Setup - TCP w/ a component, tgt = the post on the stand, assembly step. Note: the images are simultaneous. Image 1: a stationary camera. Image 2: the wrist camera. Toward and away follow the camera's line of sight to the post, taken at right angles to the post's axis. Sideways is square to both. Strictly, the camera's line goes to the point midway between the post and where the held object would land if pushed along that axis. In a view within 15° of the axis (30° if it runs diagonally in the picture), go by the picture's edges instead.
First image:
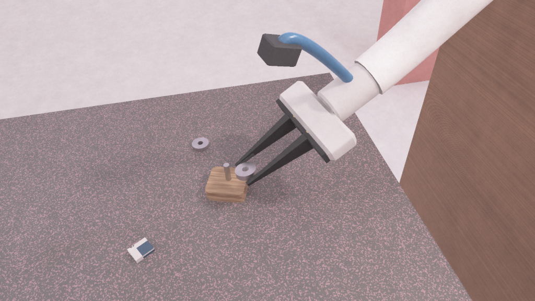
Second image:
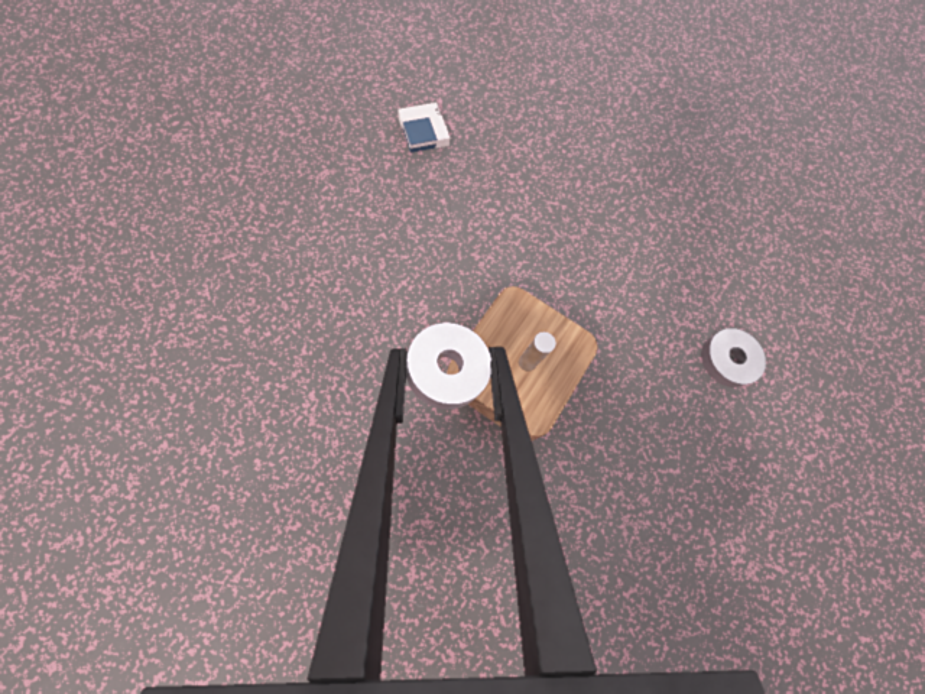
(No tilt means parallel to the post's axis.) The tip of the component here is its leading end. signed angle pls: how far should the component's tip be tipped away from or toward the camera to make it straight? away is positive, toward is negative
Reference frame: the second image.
+7°
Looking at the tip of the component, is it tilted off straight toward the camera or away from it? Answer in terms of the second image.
Toward
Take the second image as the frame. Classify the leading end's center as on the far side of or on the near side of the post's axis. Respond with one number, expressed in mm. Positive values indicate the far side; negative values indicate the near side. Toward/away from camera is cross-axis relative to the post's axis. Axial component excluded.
-34
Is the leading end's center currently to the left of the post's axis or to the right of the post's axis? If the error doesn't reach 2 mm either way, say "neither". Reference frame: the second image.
left
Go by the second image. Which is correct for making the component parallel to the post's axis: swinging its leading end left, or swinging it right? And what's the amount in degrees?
right, 4°
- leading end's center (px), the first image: (246, 173)
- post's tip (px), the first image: (226, 164)
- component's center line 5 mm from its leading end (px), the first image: (245, 170)
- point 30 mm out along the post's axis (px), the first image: (223, 149)
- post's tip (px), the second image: (545, 342)
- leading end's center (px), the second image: (445, 369)
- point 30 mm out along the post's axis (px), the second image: (568, 314)
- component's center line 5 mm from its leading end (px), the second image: (448, 365)
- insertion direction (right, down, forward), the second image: [-0.09, 0.33, 0.94]
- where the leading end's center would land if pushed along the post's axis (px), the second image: (443, 377)
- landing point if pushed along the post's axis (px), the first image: (247, 179)
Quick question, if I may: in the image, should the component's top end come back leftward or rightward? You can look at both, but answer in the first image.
It should come back 6° rightward.
